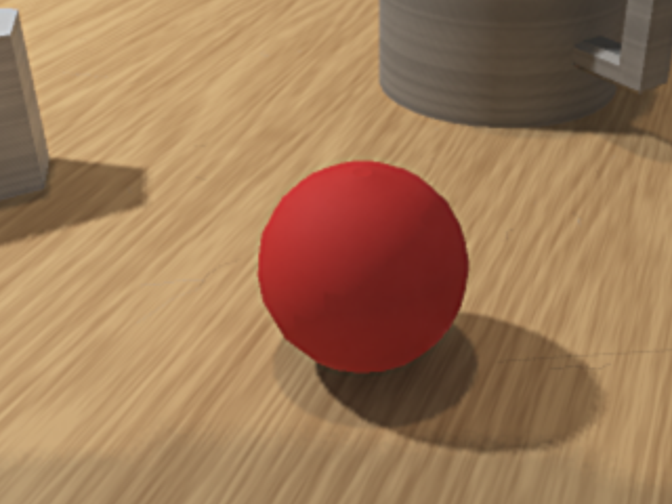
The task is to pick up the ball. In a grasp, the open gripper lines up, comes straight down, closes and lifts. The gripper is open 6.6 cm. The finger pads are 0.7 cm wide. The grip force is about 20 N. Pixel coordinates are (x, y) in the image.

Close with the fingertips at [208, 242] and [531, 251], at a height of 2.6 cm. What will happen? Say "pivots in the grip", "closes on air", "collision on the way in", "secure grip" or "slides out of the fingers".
secure grip
